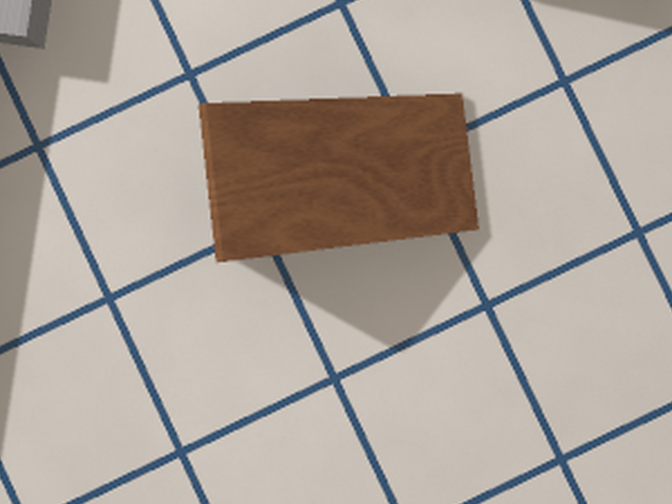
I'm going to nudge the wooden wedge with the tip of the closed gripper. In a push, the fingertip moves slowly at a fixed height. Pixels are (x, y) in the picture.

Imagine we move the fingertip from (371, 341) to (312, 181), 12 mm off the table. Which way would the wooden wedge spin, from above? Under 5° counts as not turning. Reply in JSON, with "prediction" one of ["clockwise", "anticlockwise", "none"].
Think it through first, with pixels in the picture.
In the picture, it goes mostly up.
The center of mass is at (311, 177).
The push's line passes through the center of mass.
Pushing up, through the center of mass, slides it with almost no turn.
Answer: {"prediction": "none"}
